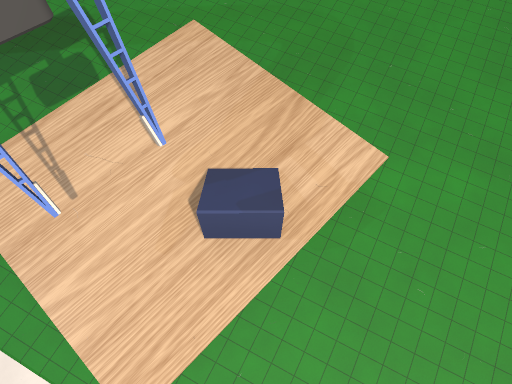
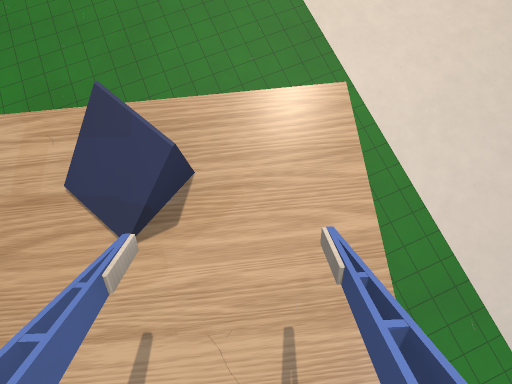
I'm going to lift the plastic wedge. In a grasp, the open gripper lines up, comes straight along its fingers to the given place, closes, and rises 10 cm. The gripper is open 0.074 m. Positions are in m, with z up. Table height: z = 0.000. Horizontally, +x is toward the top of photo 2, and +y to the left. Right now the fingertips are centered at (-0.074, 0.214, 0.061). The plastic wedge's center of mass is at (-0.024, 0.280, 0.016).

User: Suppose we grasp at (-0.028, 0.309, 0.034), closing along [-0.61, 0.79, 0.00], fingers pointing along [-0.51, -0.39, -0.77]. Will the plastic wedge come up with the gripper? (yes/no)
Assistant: no
